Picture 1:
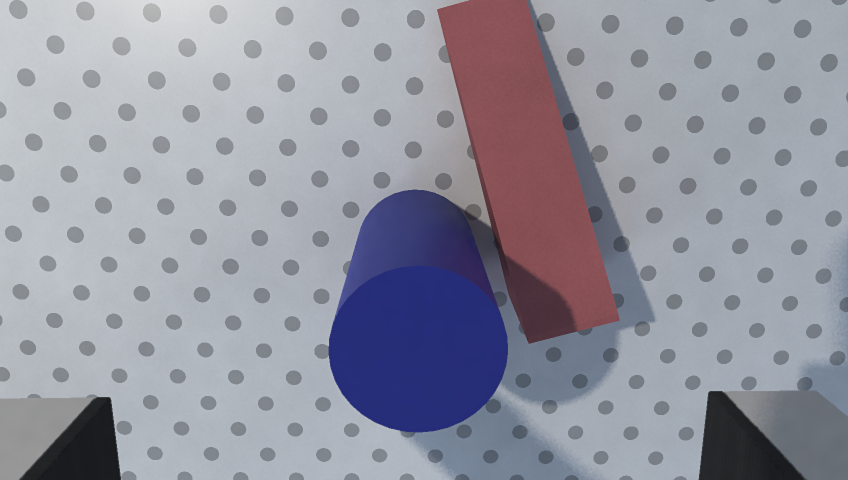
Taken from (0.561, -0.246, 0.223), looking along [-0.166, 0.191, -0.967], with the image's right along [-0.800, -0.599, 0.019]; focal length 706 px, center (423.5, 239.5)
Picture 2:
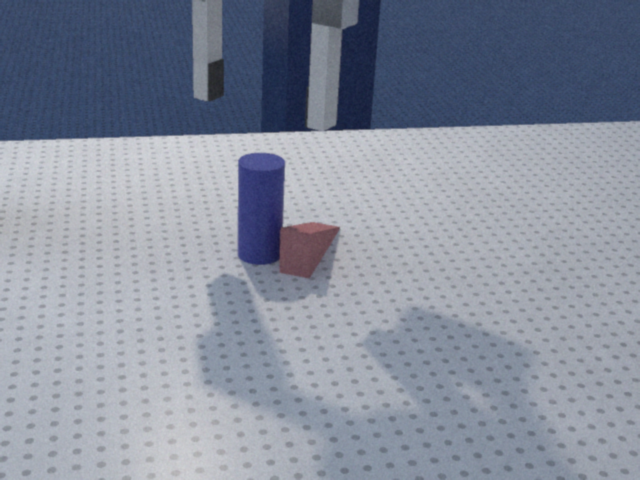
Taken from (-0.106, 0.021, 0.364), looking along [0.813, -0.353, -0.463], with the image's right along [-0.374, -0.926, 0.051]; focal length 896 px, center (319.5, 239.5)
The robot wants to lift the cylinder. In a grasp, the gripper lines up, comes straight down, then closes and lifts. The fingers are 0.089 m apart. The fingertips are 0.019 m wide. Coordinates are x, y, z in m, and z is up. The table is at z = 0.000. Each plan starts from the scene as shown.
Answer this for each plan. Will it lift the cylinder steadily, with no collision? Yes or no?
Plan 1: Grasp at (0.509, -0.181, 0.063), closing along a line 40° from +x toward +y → No
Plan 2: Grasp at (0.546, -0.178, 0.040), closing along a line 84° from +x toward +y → No
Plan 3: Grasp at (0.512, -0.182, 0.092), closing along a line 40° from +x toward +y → No
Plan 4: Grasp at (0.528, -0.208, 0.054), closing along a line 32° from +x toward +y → Yes
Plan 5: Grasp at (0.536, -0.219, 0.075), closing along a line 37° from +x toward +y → No
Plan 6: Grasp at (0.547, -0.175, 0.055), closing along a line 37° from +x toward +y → No
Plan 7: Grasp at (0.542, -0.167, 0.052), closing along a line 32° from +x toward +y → No
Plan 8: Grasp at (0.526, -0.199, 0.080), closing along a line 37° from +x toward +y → Yes
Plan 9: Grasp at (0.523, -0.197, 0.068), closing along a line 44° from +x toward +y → Yes
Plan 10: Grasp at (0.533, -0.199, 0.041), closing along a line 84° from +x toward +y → Yes
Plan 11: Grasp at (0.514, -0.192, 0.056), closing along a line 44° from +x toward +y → Yes
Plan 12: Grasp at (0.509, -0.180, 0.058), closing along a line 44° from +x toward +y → No
